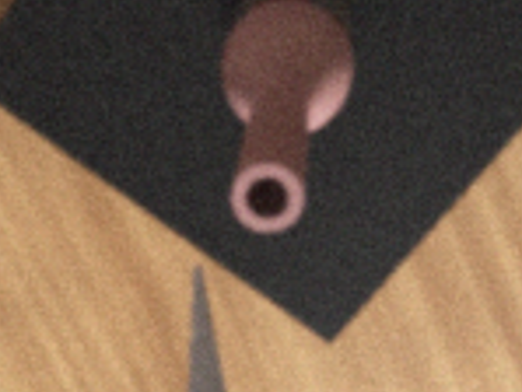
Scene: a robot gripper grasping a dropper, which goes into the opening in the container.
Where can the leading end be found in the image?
(197,269)
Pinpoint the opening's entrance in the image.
(267,198)
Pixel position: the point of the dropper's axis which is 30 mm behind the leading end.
(206,382)
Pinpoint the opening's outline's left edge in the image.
(245,193)
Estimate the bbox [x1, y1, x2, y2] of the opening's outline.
[245, 177, 289, 219]
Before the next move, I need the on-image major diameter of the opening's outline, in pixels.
44 px
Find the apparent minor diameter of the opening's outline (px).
42 px
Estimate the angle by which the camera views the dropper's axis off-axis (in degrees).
25.1°
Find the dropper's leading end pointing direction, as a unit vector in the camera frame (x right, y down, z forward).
[-0.02, -0.51, 0.86]
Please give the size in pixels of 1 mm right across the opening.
7.0
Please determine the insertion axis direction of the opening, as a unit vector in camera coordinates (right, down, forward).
[0.10, -0.46, 0.88]
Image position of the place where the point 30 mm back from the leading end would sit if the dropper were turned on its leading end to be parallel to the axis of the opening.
(172,369)
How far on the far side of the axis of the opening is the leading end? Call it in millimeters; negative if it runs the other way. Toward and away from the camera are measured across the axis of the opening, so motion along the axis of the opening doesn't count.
3
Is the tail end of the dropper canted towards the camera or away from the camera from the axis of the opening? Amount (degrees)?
Away, 1.7°
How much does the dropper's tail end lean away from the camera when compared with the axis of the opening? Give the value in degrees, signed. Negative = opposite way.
1.7
